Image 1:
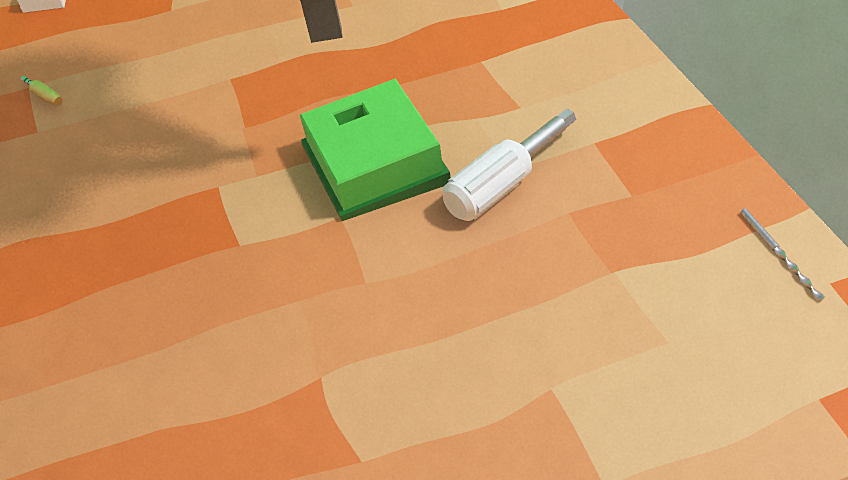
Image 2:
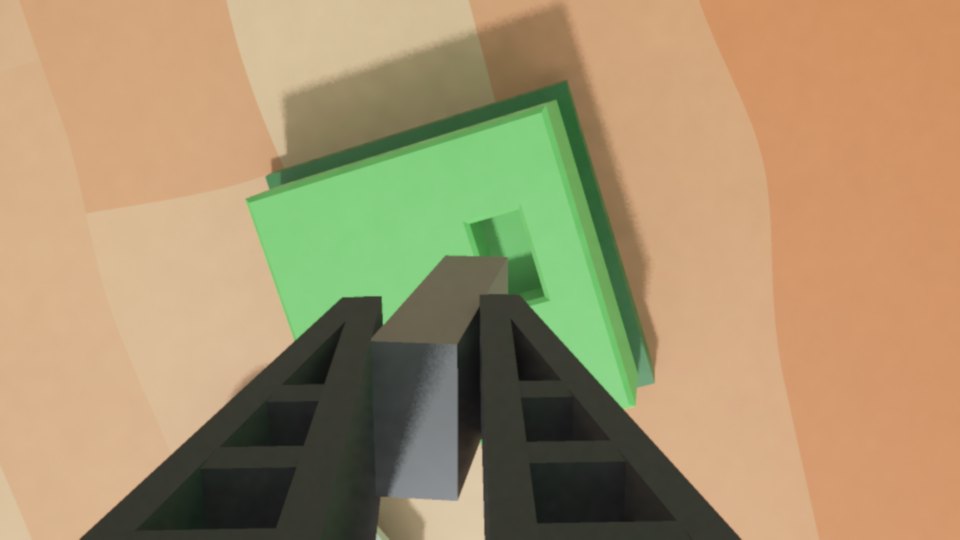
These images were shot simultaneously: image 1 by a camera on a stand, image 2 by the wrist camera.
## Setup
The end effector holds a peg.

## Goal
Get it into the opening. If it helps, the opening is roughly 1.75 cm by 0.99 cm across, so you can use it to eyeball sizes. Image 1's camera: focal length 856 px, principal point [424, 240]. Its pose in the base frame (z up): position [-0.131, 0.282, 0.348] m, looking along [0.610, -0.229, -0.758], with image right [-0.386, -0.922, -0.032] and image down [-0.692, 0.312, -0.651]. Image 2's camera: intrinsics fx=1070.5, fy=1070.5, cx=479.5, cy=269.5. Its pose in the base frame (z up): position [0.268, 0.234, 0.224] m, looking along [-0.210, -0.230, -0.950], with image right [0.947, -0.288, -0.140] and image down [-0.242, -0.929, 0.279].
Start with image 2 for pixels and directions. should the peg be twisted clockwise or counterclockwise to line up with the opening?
counterclockwise

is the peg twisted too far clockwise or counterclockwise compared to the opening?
clockwise

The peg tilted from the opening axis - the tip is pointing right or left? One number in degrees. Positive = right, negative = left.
-2

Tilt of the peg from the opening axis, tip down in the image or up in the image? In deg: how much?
0 degrees

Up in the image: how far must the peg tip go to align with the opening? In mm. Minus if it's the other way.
-3.2

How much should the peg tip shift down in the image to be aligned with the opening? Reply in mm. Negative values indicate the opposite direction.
+3.2
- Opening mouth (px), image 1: [350, 113]
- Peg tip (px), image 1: [326, 35]
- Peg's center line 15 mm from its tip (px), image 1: [320, 10]
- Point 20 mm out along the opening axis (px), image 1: [344, 86]
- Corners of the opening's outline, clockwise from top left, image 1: [333, 114], [361, 103], [367, 113], [339, 124]
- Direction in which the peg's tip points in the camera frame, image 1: [0.11, 0.64, 0.76]
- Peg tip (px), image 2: [476, 313]
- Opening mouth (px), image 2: [506, 261]
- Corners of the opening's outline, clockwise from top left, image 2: [468, 224], [517, 210], [544, 297], [495, 310]
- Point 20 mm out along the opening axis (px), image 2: [490, 283]
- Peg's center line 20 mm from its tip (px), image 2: [454, 352]
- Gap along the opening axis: 53.1 mm
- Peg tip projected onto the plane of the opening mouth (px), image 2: [523, 245]
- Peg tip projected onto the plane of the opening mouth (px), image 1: [344, 110]

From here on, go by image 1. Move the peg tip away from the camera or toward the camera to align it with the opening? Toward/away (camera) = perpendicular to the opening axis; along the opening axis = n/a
Toward
